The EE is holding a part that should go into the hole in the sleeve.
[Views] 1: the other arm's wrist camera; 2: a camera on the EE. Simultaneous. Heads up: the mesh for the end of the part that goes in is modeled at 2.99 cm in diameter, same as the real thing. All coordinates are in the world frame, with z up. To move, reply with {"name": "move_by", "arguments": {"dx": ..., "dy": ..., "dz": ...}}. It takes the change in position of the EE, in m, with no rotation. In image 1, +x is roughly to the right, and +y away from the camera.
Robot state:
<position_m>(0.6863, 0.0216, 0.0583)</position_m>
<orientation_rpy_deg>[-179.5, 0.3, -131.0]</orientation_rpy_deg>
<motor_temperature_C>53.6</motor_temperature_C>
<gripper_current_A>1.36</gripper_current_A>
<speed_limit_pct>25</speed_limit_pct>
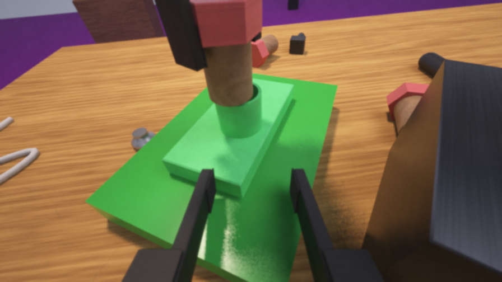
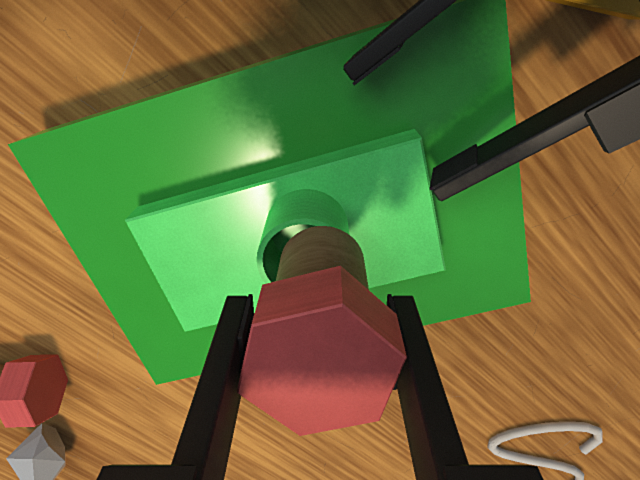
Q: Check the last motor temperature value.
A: 53.6 C
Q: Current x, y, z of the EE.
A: (0.6863, 0.0216, 0.0583)
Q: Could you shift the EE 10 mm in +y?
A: {"name": "move_by", "arguments": {"dx": 0.0000, "dy": 0.0100, "dz": 0.0000}}
